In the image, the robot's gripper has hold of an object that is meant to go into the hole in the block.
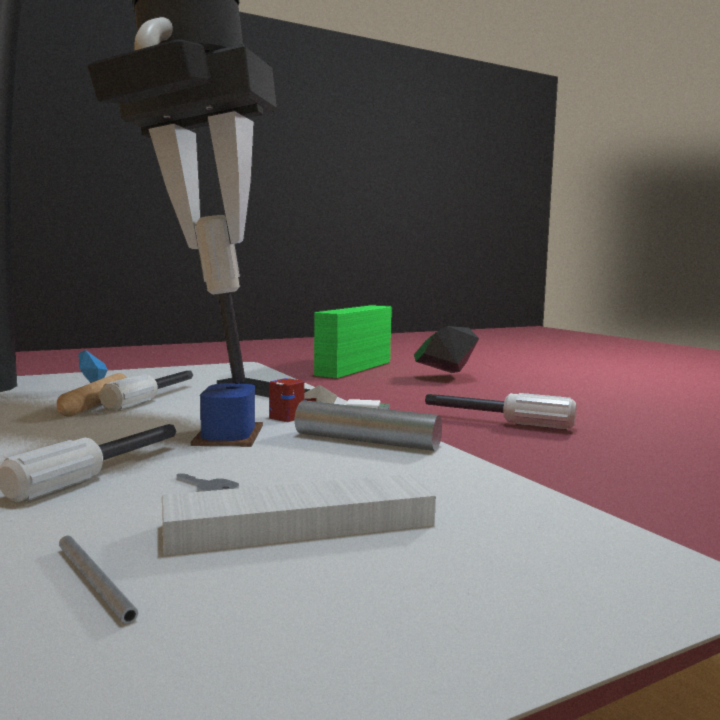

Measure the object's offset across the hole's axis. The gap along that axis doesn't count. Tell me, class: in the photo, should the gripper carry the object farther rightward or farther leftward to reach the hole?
It should carry it farther leftward.
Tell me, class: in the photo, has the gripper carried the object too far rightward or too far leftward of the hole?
It has carried it too far rightward.
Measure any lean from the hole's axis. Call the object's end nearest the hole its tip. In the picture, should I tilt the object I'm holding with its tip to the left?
Yes
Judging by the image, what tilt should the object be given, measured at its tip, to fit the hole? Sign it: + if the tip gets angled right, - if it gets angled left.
-9°
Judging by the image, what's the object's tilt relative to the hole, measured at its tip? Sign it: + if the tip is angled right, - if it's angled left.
9°
